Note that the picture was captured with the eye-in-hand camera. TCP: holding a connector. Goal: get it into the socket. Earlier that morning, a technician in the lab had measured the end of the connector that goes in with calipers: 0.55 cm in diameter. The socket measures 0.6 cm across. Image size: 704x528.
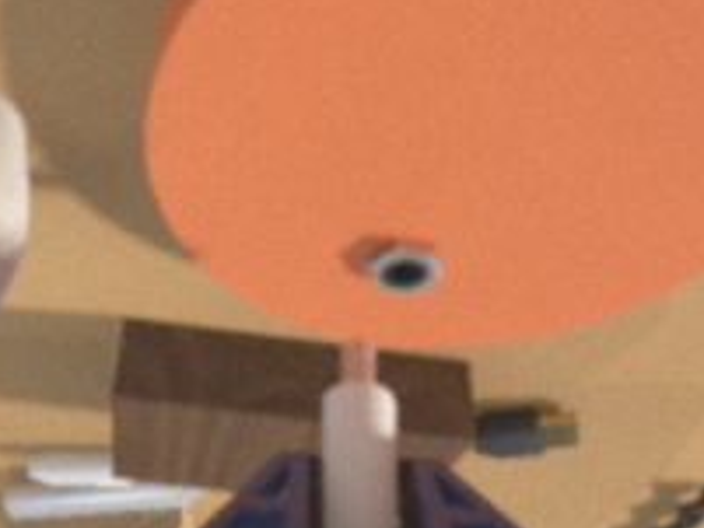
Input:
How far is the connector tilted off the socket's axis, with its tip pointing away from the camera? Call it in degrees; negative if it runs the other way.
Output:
3.1
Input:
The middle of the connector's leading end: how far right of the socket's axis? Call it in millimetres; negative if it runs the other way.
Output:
-8
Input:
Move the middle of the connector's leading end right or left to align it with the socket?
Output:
right
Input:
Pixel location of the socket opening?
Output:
(404, 274)
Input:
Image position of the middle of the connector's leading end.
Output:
(357, 344)
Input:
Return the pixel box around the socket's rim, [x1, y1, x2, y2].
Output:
[386, 263, 422, 284]
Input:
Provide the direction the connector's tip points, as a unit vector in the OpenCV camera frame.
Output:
[0.09, -0.83, 0.55]
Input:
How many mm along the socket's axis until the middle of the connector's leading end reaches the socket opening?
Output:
13 mm
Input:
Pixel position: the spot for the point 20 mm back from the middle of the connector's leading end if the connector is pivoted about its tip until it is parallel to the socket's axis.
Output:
(357, 454)
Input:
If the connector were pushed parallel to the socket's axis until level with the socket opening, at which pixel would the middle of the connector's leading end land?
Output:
(356, 280)
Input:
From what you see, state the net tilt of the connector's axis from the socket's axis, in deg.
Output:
3.1
